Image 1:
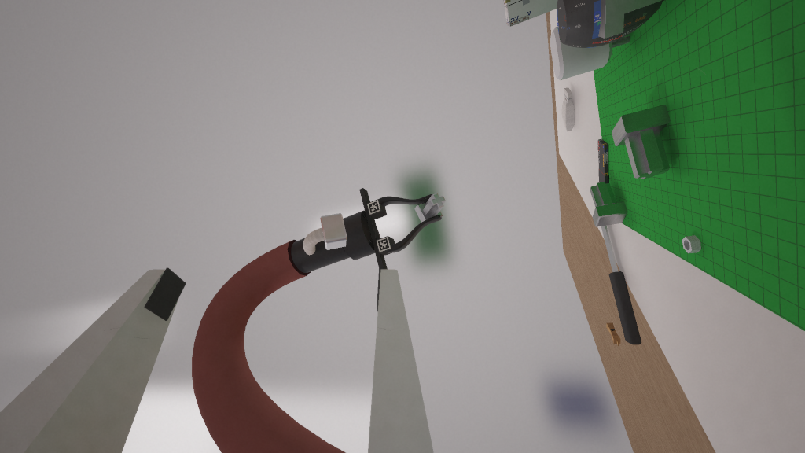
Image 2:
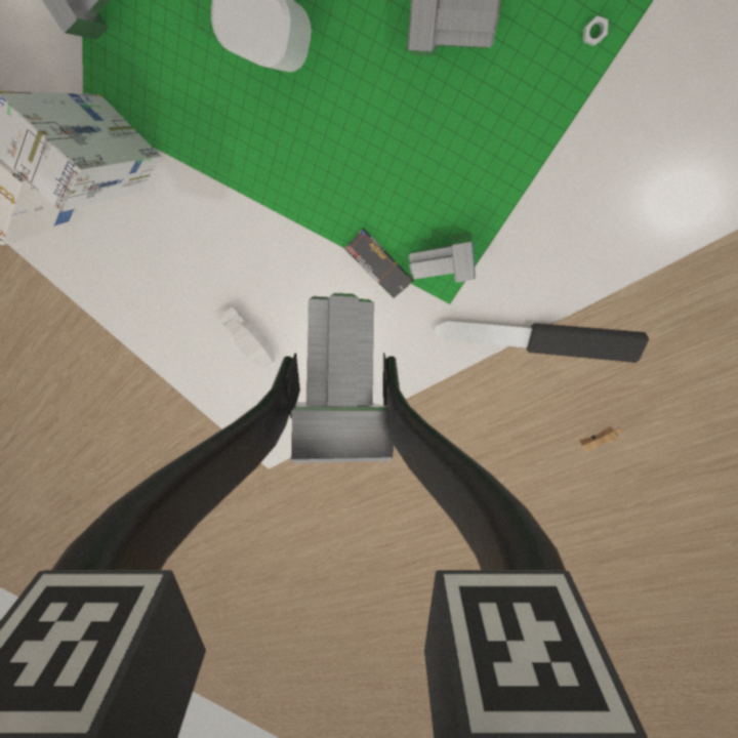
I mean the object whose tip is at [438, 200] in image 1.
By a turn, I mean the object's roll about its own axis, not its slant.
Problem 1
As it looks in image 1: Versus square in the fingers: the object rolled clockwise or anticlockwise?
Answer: anticlockwise

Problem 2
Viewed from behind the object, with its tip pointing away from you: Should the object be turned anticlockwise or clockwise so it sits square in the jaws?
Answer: anticlockwise

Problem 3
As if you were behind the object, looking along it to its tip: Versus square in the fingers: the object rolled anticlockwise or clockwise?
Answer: clockwise
